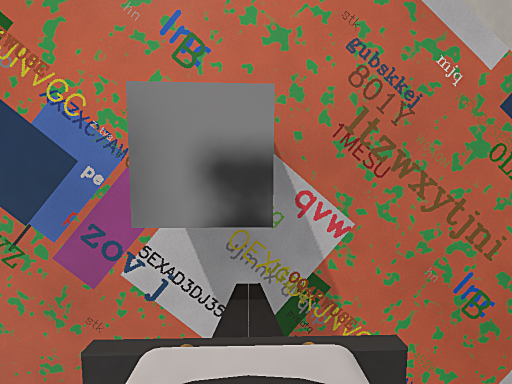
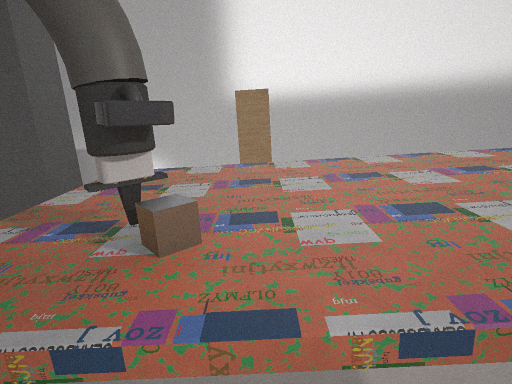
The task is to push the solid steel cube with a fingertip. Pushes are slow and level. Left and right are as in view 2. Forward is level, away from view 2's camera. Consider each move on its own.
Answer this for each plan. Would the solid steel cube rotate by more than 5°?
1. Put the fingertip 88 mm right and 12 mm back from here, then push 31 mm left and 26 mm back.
No
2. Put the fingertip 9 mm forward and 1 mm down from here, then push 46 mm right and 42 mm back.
No
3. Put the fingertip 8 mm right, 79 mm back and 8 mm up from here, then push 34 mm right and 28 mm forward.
No
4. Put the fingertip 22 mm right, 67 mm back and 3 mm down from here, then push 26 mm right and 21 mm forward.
No
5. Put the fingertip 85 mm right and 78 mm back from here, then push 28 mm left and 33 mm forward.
No
